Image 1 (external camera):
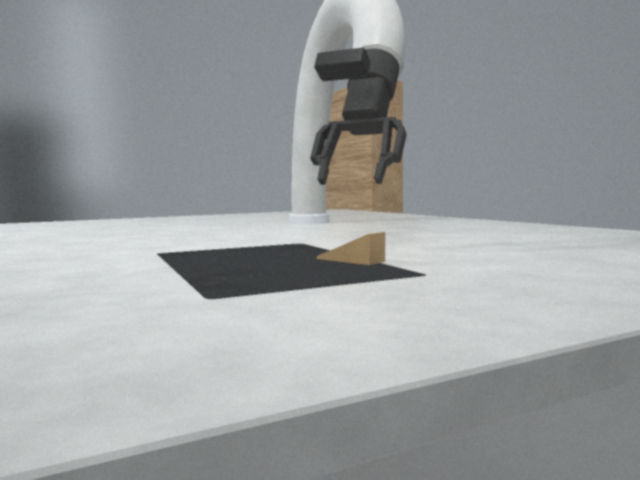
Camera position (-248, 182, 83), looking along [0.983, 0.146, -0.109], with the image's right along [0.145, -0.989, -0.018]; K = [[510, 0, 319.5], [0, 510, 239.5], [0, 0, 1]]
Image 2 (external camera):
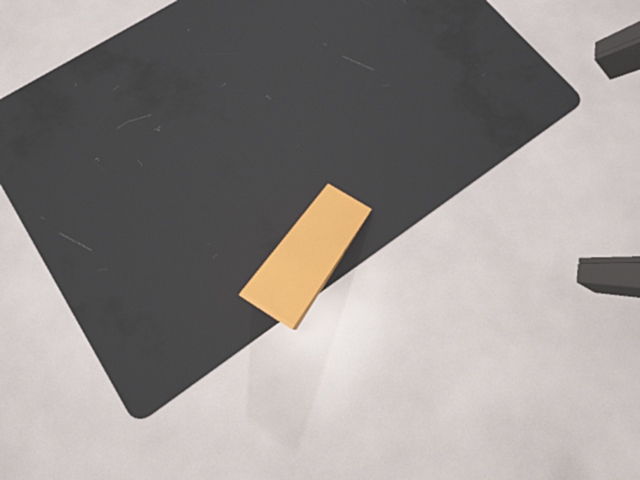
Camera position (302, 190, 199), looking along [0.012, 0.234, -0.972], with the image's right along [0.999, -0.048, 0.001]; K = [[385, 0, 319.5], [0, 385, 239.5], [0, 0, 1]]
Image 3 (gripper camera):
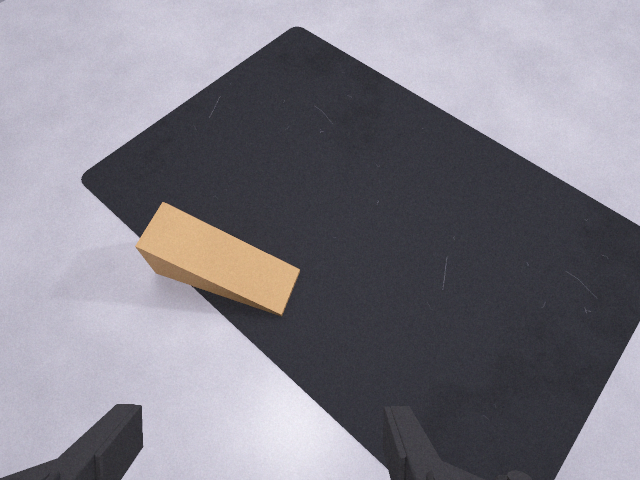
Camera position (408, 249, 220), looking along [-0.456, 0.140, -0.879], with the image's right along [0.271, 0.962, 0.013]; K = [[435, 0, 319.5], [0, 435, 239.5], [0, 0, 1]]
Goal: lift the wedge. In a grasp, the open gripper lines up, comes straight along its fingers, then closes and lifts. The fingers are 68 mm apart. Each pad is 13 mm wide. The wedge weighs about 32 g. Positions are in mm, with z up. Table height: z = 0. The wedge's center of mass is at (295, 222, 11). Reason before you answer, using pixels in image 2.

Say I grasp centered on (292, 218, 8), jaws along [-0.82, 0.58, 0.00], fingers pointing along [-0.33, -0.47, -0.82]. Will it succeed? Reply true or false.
Open fingertips: (240, 241) and (354, 314)
Their height above the table: 8 mm
Way in: clear.
The fingers overlap it by 17 mm from their tips.
Width at the pads: 26 mm
Once gripped, the pads press on it head-on.
Weight: about 32 g
Center of mass: (301, 267)
The pads can hold that.
Answer: true
